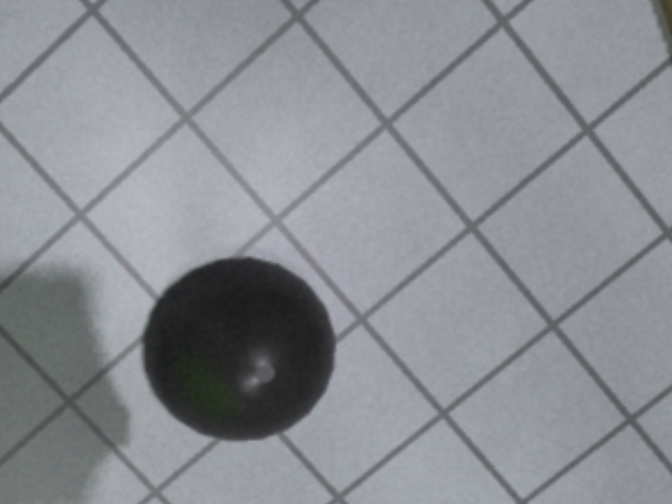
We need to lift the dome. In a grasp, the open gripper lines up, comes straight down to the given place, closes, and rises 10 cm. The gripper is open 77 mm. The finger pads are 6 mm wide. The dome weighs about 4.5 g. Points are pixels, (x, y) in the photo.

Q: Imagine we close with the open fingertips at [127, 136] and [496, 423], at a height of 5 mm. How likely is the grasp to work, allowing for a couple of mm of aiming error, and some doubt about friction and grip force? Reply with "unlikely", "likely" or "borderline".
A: unlikely
